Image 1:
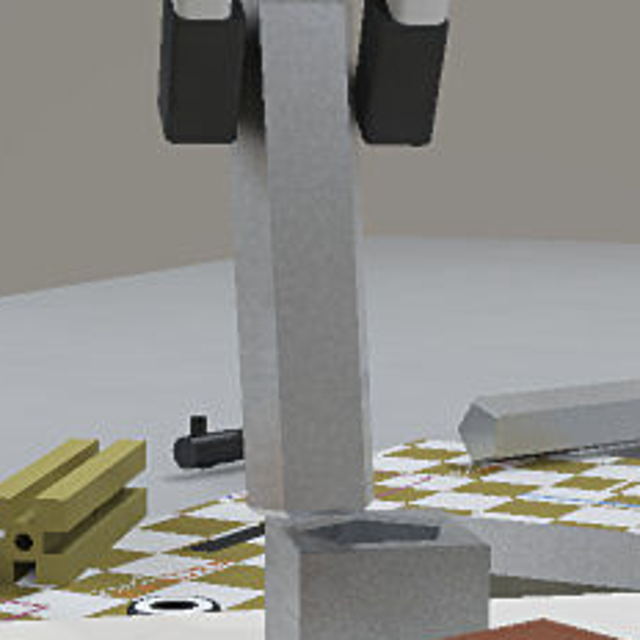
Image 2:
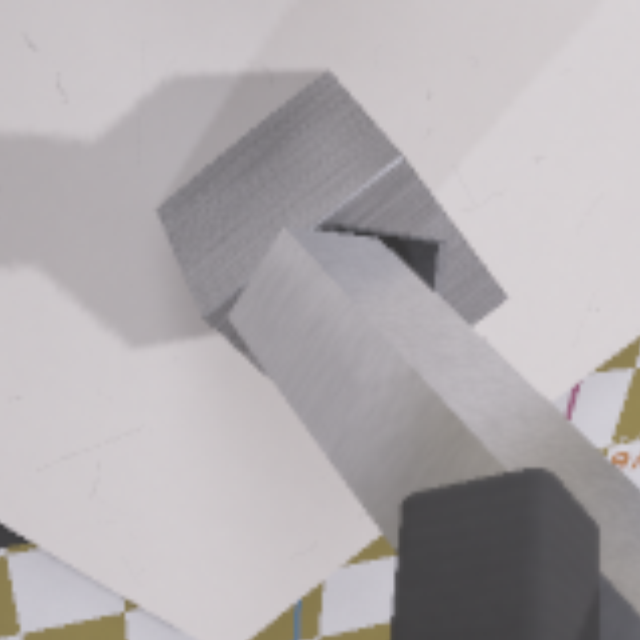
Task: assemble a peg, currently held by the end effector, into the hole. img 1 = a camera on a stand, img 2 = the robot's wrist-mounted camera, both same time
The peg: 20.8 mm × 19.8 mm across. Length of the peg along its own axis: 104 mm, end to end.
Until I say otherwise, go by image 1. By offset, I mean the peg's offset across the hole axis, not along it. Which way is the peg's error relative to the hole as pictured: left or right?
Left
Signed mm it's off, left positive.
9.3 mm
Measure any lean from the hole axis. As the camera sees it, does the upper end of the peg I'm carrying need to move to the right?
Yes
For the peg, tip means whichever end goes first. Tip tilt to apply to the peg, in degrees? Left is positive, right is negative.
+3°
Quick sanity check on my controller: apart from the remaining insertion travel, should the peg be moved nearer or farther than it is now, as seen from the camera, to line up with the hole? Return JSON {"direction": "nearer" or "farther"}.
{"direction": "farther"}
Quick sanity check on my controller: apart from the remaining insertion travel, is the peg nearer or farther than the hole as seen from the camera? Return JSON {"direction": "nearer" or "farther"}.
{"direction": "nearer"}
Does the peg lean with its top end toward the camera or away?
away
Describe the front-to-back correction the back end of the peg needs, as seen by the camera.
Leaning toward the camera
